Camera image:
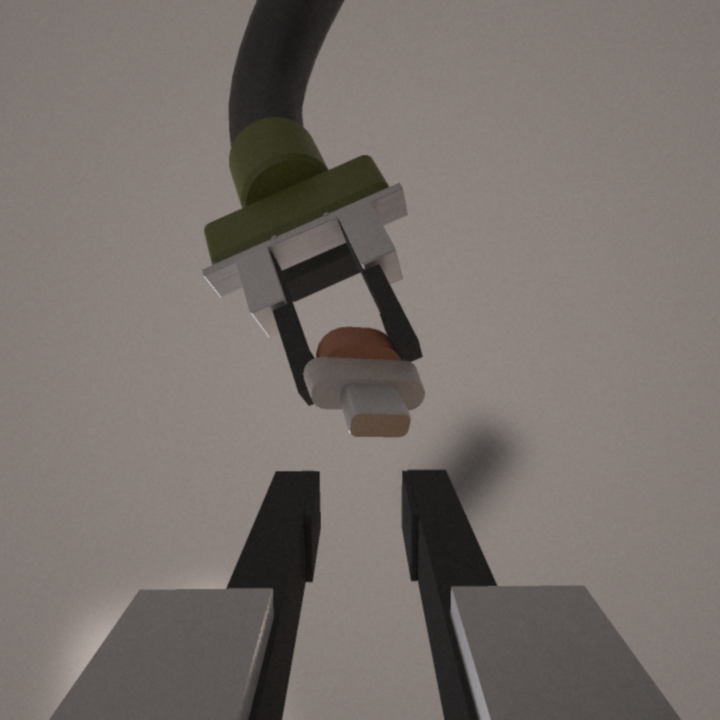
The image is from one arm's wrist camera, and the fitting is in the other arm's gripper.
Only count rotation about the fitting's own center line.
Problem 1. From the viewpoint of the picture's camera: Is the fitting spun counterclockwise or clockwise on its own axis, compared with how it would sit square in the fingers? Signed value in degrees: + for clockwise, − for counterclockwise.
29

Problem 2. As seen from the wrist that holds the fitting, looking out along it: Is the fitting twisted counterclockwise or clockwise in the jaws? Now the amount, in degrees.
counterclockwise, 29°
